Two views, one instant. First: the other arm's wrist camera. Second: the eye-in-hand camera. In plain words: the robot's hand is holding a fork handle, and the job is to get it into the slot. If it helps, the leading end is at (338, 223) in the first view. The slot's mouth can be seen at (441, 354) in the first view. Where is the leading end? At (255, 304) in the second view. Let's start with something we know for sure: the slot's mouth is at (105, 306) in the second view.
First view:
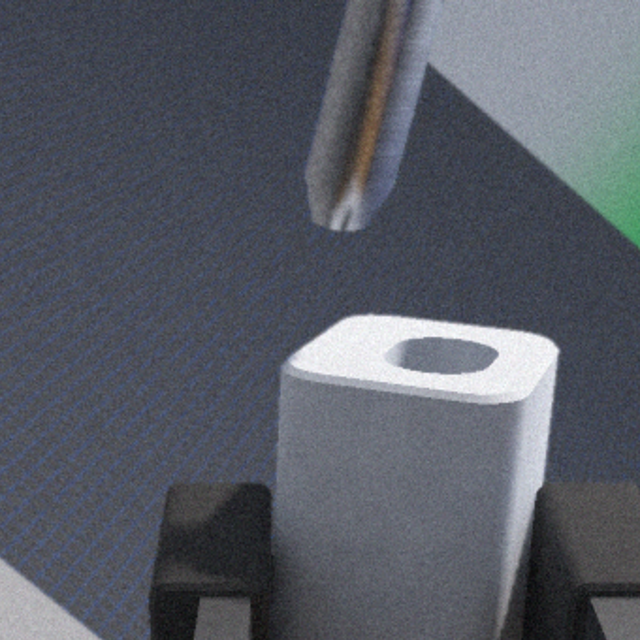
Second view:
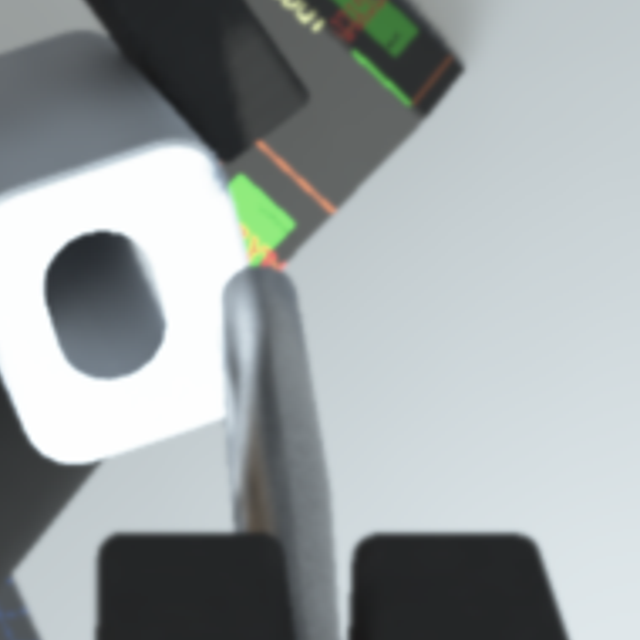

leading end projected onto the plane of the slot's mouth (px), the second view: (222, 262)
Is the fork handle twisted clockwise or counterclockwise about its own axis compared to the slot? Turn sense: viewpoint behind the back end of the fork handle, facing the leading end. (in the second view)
clockwise
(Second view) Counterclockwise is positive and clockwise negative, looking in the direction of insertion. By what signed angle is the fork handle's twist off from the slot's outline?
-15°
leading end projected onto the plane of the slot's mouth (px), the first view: (331, 342)
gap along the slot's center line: 11 mm
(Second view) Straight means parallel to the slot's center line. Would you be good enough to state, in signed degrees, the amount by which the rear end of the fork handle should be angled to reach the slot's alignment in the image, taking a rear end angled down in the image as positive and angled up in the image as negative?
-3°
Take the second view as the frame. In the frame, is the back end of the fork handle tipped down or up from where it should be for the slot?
down
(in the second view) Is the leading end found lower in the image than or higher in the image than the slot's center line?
higher
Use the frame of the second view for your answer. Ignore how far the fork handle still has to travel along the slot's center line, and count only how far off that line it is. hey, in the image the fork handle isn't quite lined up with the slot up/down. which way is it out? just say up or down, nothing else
up
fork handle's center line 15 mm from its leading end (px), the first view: (382, 52)
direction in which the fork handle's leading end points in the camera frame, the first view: [-0.23, 0.88, 0.42]
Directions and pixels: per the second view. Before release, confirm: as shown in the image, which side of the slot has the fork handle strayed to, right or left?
Right
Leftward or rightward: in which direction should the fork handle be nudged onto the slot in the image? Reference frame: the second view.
Leftward
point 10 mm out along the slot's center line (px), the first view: (451, 243)
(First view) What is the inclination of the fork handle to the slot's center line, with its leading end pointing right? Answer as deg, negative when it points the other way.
-11
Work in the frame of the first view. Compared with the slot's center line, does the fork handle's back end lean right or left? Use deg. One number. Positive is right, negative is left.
11
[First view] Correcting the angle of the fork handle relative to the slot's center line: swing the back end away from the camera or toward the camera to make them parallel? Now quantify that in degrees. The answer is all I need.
away, 3 degrees
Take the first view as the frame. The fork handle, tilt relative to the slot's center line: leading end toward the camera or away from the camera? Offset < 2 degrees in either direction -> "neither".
away
